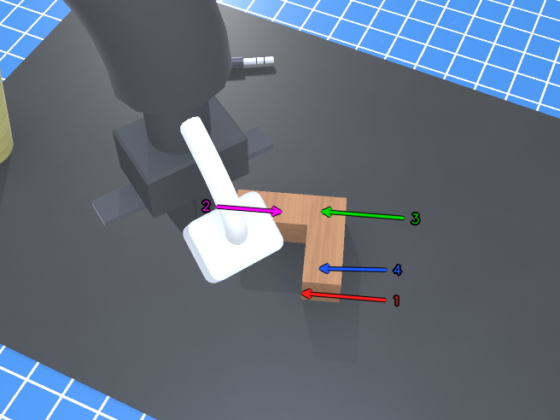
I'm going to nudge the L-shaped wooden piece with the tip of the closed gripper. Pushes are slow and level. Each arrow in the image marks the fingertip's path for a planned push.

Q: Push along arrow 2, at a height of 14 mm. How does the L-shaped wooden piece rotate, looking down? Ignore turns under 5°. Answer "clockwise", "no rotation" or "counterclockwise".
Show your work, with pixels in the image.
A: The push goes from [217, 206] to [279, 211].
In the image, it goes mostly right.
The center of mass is at [302, 234].
The push's line passes above the center of mass.
Pushing right, above the center of mass, turns it clockwise.
Answer: clockwise
